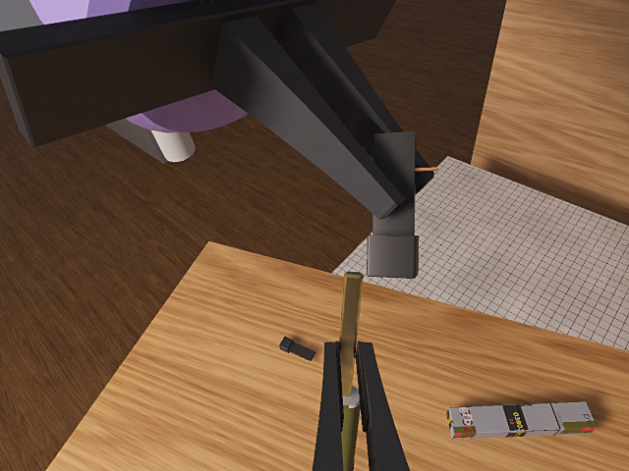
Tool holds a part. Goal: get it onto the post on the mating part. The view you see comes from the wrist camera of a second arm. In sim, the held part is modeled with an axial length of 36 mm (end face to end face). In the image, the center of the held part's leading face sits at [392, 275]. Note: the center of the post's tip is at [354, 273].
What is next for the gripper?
Swing the part's rear end 6 degrees right and 25 degrees to the near side, pivoting on its leading end. Twist it 15 degrees counterclockwise, as seen from its rear end. Shift the part 9.9 mm left and 3.2 mm to the far side. Then push it straight on.
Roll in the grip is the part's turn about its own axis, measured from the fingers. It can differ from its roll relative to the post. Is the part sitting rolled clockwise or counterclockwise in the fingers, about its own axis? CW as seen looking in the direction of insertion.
Counterclockwise
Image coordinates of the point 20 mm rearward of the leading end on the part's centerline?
[394, 196]
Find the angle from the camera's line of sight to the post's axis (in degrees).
59
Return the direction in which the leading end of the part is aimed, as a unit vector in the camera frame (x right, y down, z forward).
[-0.01, 1.00, 0.02]
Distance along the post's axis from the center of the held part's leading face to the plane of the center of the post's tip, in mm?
2.7 mm
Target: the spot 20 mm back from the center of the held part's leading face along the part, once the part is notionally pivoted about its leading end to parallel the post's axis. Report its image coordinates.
[403, 201]
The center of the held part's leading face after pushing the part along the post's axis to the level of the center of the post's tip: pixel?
[391, 284]
